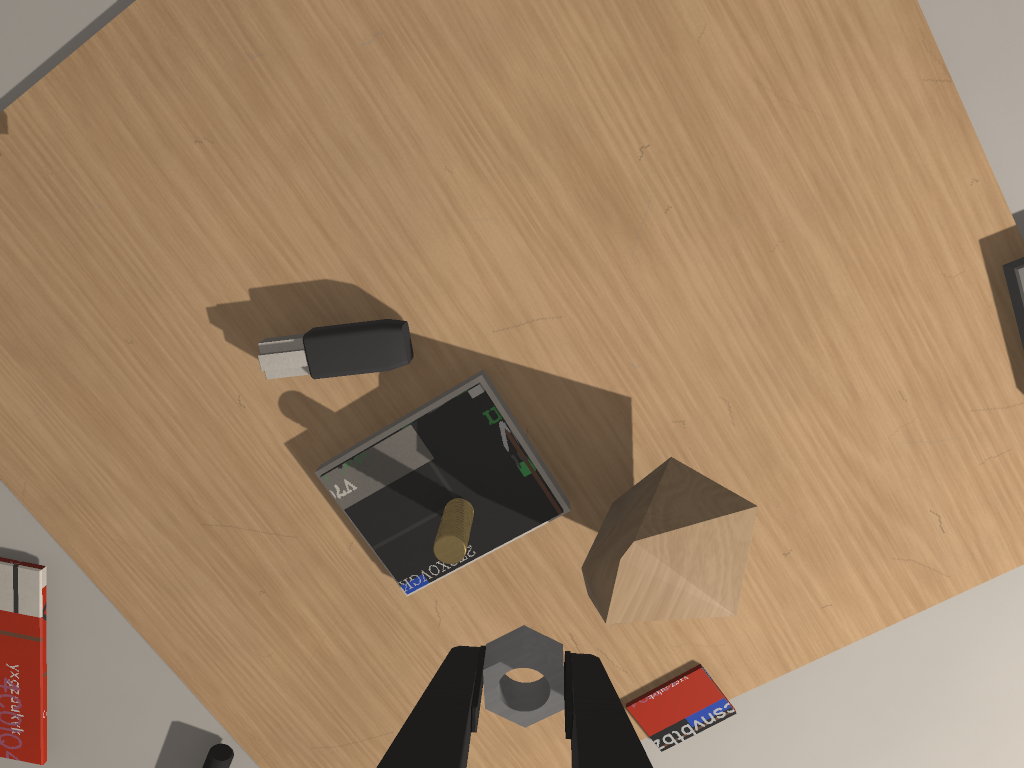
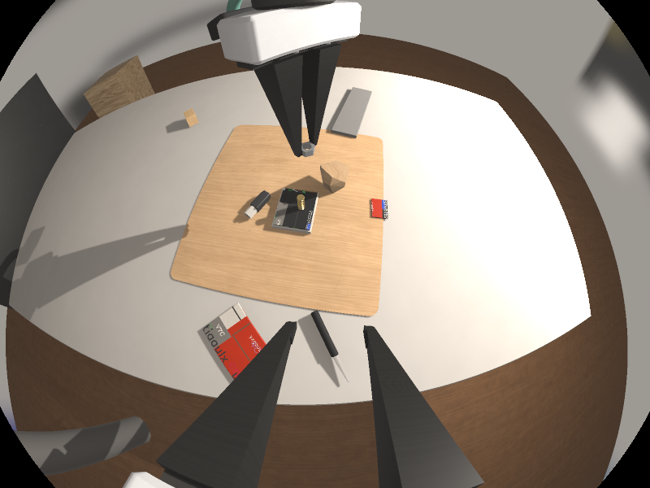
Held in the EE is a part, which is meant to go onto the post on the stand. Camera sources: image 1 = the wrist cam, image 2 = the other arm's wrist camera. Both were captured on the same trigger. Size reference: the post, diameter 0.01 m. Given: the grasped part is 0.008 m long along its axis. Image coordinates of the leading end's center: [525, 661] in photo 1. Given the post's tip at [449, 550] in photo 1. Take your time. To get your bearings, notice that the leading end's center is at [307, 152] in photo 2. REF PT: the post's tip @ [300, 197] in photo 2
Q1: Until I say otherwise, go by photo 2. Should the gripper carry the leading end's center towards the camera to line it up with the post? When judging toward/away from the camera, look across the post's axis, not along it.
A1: Yes
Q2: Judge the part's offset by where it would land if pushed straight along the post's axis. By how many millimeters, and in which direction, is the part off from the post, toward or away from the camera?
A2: 22.7 mm away from the camera
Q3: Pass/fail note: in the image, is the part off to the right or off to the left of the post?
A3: Off to the right
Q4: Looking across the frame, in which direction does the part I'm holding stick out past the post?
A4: To the right.
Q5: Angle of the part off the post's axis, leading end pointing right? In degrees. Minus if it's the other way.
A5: 0
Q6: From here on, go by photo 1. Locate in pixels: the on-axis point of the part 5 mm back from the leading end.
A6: [524, 678]
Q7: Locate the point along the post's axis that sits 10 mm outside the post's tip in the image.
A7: [444, 568]
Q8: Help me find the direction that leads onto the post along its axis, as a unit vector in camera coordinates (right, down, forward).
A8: [0.05, -0.30, 0.95]
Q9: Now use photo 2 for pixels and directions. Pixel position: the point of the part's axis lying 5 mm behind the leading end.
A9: [307, 148]
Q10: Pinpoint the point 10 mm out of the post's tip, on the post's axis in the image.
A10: [300, 192]
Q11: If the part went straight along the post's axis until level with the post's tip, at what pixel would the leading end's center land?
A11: [308, 182]
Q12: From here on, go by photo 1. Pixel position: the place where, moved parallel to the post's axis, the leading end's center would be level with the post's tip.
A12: [531, 526]
